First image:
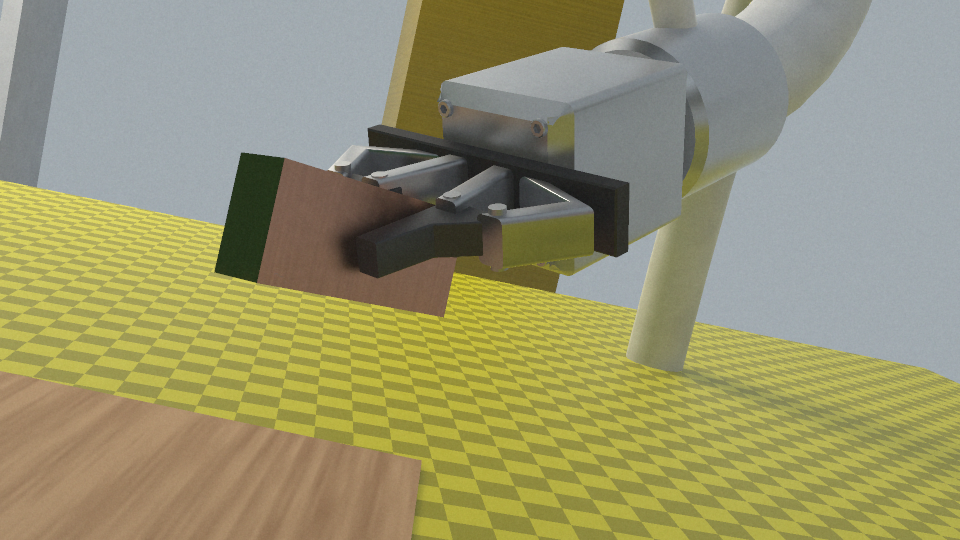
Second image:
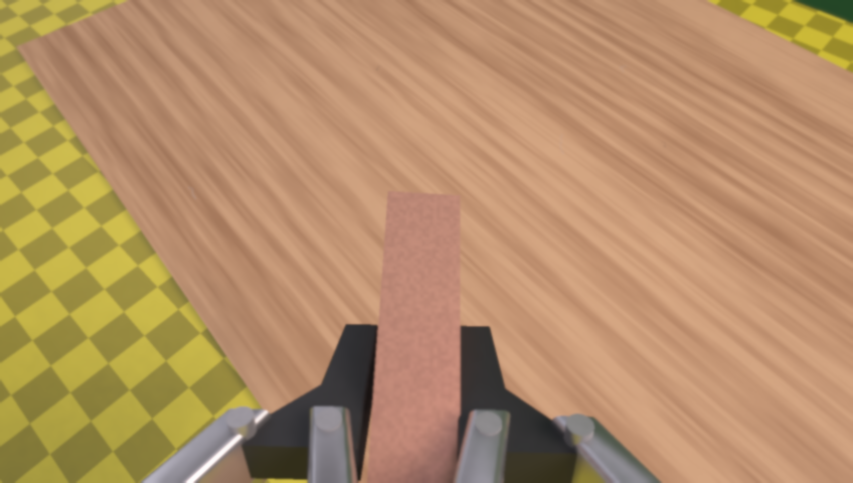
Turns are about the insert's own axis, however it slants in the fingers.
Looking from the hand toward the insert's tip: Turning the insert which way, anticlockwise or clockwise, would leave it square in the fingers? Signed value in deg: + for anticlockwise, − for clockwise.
5.8
